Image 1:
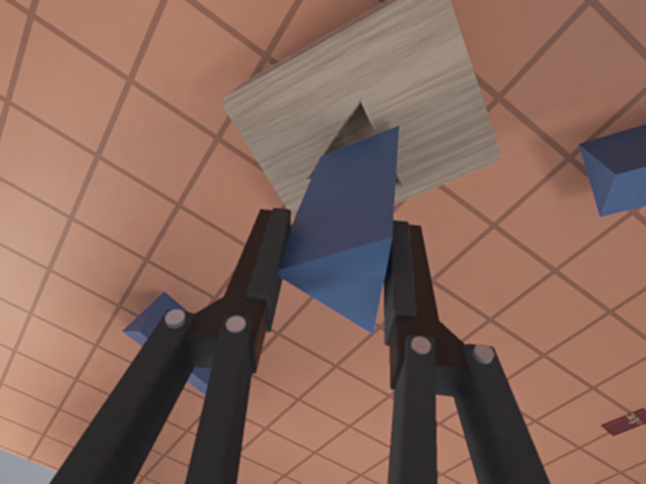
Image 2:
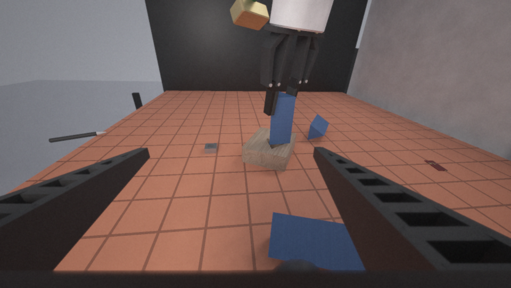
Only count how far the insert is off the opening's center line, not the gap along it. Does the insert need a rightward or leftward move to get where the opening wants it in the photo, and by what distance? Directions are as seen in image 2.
Leftward, 4.9 mm
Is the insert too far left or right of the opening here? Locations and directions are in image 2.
right
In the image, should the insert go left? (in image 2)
Yes
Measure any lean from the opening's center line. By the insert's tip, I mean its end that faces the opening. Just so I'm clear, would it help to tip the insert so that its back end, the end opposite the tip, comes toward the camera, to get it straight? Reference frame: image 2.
No
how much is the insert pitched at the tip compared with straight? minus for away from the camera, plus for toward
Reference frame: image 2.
-5°
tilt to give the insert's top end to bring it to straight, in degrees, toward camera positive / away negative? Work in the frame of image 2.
-5°
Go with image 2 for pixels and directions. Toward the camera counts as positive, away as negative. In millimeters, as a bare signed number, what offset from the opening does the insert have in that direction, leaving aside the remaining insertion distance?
-3.0
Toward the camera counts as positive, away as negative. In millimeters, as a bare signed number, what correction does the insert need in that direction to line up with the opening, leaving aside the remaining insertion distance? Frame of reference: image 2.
3.0
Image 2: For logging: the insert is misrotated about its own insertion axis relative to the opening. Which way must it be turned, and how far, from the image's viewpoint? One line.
counterclockwise 32 degrees
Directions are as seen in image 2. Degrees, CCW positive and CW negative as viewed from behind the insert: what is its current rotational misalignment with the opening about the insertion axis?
-32°
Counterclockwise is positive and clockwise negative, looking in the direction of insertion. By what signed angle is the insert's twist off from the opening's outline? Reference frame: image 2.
-32°
